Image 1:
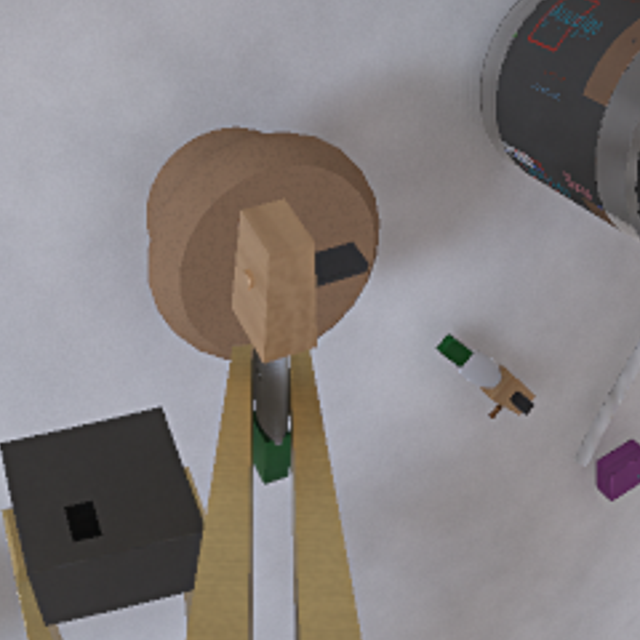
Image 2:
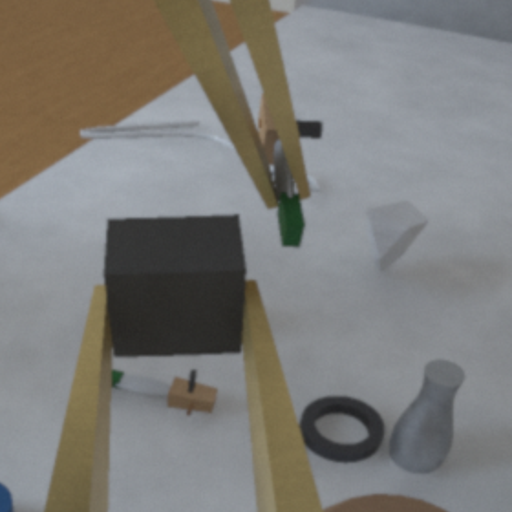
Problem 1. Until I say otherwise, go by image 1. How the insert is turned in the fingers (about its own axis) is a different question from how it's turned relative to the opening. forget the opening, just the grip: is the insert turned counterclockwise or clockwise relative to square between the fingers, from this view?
counterclockwise

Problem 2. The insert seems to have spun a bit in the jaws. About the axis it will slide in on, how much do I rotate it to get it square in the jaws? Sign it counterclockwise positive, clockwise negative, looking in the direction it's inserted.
-23°

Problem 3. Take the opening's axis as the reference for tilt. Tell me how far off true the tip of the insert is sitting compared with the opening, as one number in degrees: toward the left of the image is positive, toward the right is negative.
2°

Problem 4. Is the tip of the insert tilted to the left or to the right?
The tip is tilted to the left.

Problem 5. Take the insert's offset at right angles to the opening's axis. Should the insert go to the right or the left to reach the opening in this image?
The left

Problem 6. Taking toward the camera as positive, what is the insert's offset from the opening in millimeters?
-5.9 mm

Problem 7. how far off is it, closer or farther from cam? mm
farther, 5.9 mm

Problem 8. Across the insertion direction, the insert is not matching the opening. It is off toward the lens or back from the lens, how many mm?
Back from the lens, 5.9 mm.
